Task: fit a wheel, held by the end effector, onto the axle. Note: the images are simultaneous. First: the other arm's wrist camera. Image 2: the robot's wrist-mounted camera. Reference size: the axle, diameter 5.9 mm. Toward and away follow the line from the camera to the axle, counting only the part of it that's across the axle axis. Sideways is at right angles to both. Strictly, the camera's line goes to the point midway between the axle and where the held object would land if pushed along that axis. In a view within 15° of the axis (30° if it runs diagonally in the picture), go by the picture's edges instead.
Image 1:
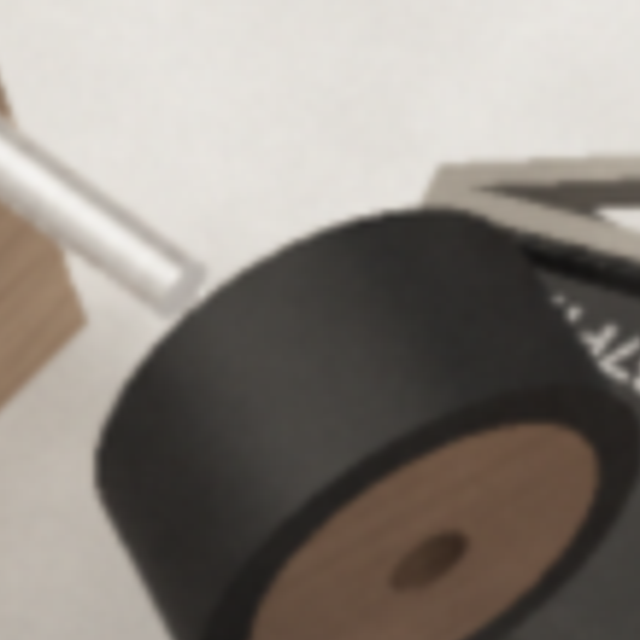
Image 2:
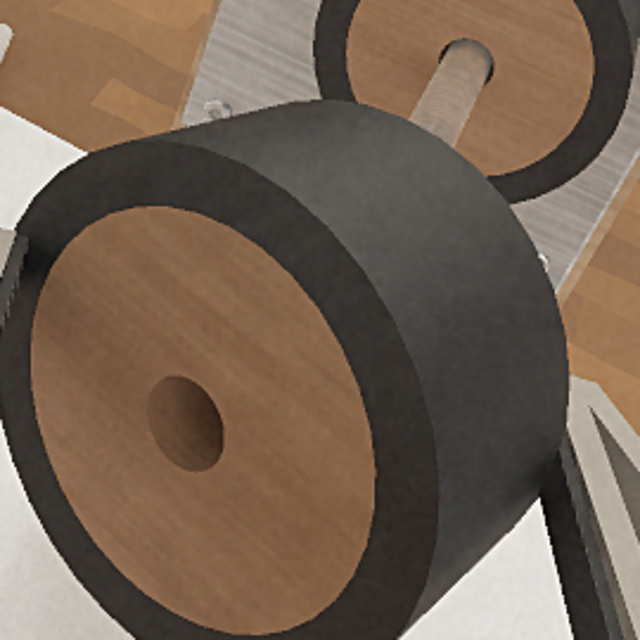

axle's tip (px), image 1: x=183, y=291
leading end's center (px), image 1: x=314, y=372
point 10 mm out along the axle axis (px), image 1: x=268, y=353
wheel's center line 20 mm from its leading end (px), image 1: x=424, y=553
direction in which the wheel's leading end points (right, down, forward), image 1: [-0.54, -0.60, 0.60]
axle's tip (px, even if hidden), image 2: x=375, y=242
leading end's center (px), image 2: x=345, y=337
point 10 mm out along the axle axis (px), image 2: x=347, y=297
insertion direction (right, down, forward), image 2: [0.31, -0.44, 0.84]
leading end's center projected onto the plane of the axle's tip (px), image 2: x=384, y=256
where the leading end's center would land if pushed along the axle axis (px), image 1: x=195, y=285
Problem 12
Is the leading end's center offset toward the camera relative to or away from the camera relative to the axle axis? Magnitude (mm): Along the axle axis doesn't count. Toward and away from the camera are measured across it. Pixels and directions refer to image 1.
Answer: away, 1.3 mm
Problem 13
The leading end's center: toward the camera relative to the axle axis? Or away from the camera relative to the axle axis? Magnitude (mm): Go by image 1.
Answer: away, 1.3 mm
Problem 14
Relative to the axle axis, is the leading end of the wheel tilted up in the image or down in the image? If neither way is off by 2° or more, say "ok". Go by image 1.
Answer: up
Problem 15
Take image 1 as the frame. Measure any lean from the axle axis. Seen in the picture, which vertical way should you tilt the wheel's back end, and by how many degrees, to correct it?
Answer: Up, 18.6°
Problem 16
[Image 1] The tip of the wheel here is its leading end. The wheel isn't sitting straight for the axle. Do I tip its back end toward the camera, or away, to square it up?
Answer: Away
